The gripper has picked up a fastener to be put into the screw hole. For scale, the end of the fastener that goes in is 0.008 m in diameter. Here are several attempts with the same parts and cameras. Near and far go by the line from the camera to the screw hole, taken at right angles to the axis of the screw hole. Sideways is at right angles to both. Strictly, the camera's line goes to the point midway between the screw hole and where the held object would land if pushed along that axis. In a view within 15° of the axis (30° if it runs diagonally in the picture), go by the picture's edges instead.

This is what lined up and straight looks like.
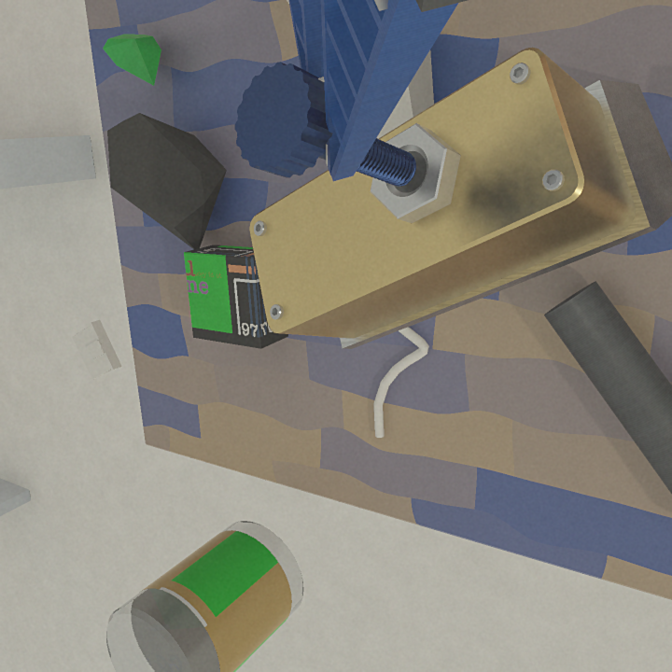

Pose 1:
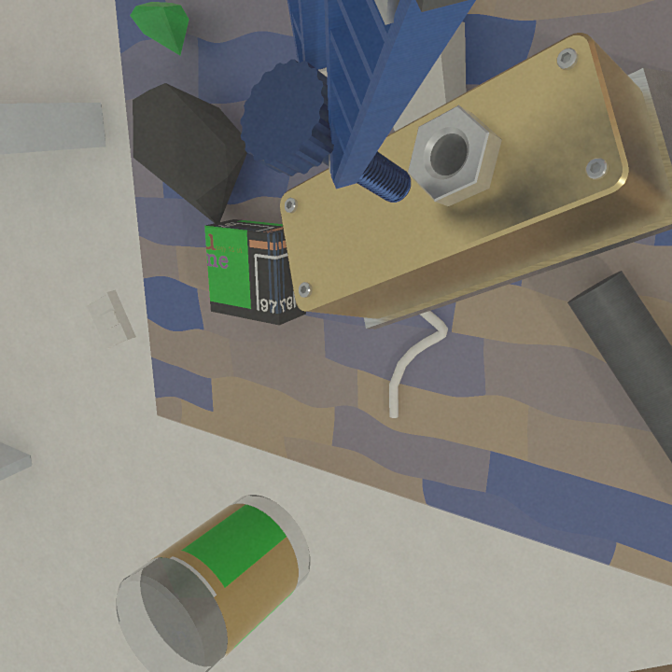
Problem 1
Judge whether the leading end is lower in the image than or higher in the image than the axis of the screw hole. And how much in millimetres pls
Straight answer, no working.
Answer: lower, 11 mm

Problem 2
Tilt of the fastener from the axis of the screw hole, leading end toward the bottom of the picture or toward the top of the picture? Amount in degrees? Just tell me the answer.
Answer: down, 7.3°

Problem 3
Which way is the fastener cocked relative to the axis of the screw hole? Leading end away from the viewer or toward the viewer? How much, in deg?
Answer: away, 1.6°
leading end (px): [396, 186]
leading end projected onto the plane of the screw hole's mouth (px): [412, 192]
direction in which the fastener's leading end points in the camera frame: [0.58, 0.15, 0.80]

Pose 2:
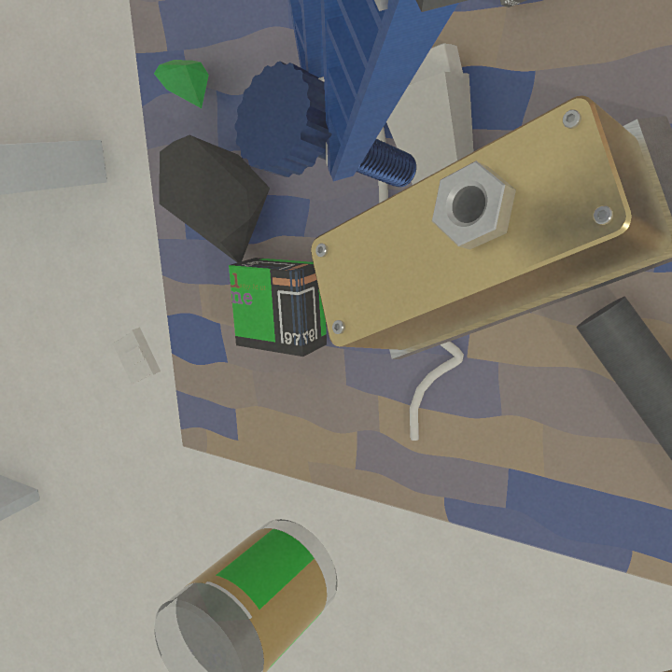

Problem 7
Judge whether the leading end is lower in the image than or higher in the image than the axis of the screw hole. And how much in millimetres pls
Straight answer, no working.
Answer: higher, 2 mm

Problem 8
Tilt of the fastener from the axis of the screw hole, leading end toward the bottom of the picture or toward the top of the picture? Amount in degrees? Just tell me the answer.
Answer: down, 0.4°

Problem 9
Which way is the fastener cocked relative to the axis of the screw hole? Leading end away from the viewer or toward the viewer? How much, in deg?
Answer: toward, 0.5°
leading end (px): [402, 170]
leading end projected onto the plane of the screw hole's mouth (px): [461, 194]
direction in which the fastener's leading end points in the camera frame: [0.65, 0.06, 0.76]

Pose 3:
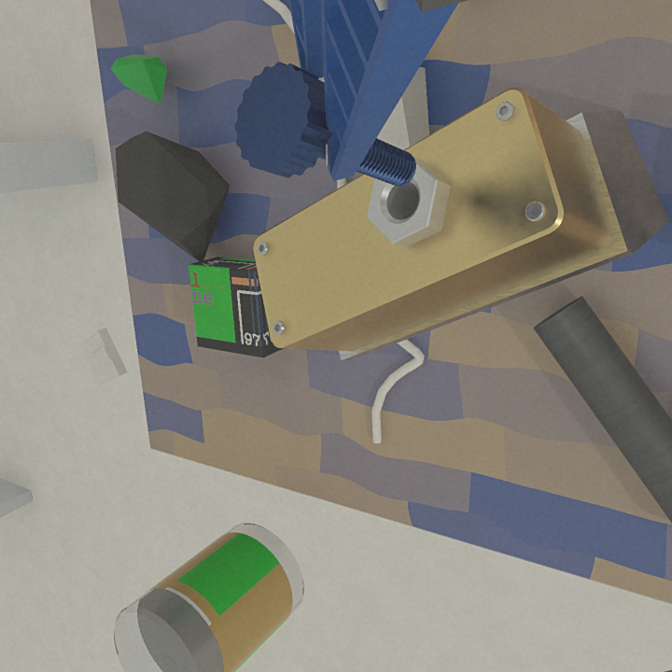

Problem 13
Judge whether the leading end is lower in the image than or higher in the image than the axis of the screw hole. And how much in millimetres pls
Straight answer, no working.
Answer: higher, 7 mm

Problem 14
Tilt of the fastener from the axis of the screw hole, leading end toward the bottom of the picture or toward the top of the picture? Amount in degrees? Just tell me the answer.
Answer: 0.0°

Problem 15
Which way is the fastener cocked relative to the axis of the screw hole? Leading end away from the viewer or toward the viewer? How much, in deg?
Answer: 0.0°
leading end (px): [402, 169]
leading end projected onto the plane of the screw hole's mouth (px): [427, 179]
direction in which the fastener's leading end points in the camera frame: [0.65, 0.05, 0.76]

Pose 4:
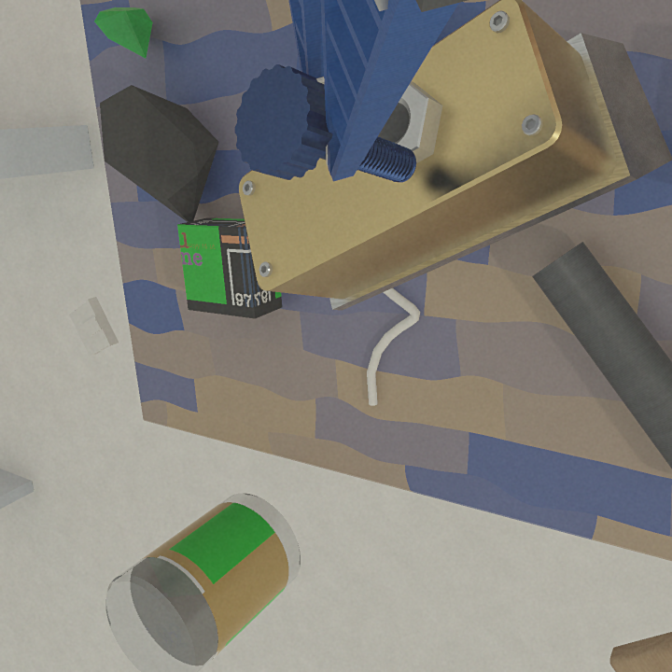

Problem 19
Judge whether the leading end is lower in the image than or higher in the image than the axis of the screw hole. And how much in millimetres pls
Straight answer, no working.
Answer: lower, 8 mm

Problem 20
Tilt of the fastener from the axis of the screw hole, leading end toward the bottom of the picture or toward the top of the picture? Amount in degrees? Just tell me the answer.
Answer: up, 1.0°
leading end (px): [402, 165]
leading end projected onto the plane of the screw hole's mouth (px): [404, 166]
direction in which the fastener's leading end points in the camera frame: [0.65, 0.01, 0.76]

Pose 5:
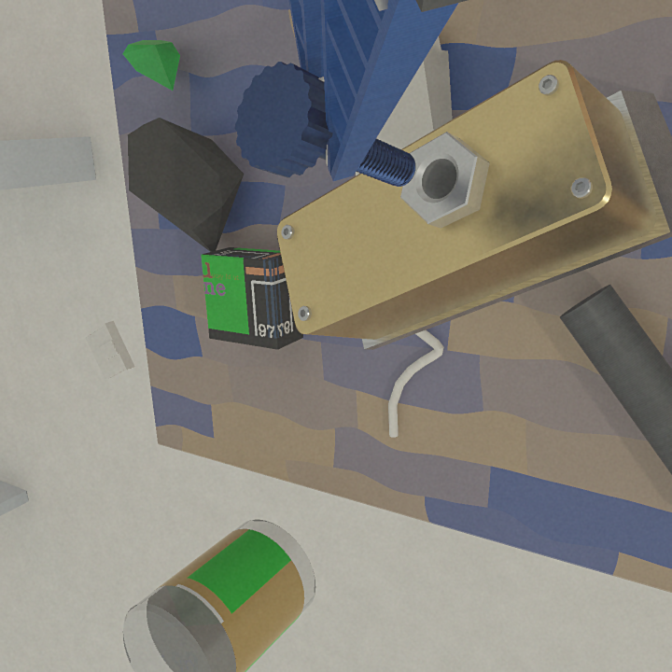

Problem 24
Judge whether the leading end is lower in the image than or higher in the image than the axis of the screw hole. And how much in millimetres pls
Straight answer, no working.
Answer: lower, 1 mm

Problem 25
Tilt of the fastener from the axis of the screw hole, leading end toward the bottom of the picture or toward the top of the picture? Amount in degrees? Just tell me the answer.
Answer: up, 0.1°

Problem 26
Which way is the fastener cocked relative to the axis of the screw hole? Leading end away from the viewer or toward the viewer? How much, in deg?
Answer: toward, 0.1°
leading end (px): [402, 169]
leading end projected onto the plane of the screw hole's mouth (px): [427, 180]
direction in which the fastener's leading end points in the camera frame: [0.64, 0.05, 0.76]

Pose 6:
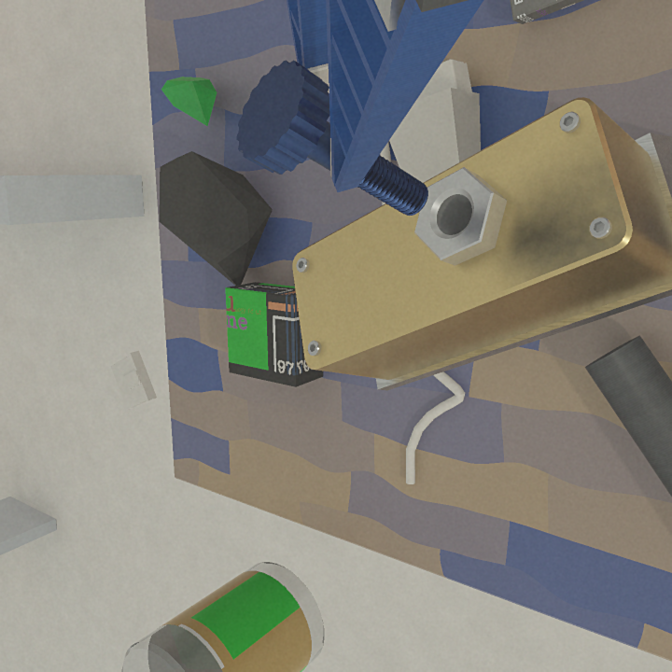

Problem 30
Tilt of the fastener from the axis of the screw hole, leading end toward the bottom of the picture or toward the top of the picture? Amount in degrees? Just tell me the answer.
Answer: down, 4.9°

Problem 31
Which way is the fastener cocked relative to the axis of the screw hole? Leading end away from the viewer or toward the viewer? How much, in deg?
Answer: toward, 7.7°
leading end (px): [415, 199]
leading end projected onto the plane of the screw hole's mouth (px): [441, 211]
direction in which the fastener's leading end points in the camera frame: [0.72, 0.27, 0.64]

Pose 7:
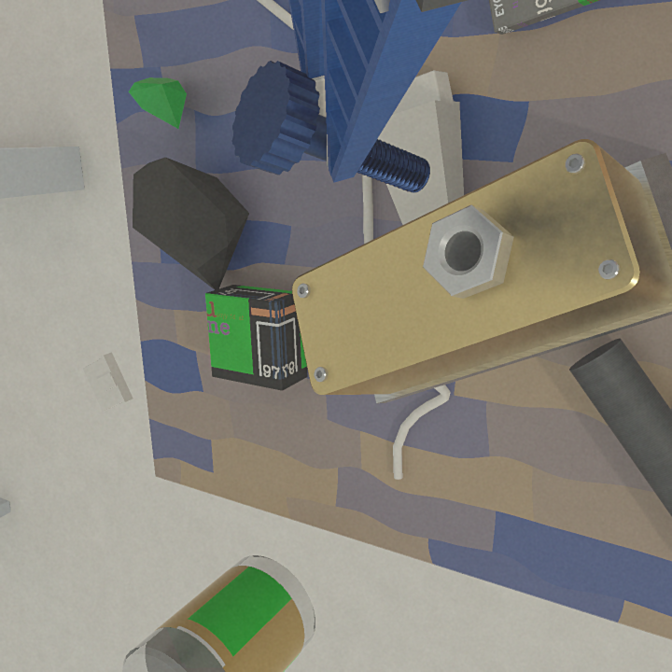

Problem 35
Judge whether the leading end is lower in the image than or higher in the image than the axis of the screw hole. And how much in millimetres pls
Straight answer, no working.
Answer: higher, 12 mm

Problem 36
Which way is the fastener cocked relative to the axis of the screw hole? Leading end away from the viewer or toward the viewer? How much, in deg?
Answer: toward, 13.5°
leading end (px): [418, 175]
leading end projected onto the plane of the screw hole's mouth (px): [453, 191]
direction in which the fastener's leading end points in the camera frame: [0.78, 0.14, 0.62]
